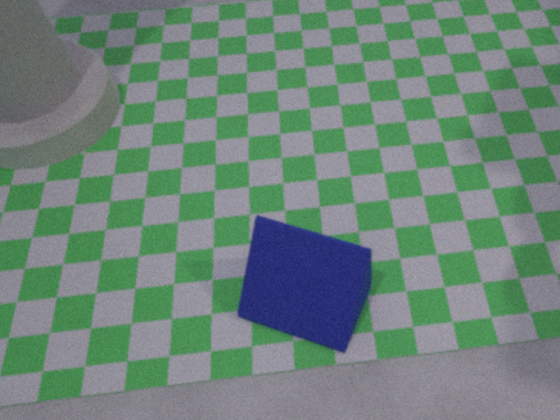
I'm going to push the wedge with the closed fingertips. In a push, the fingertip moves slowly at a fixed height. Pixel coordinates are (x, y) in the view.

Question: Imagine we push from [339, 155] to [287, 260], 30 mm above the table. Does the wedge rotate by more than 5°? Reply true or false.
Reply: true

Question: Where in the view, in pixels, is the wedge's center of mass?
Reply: [307, 280]
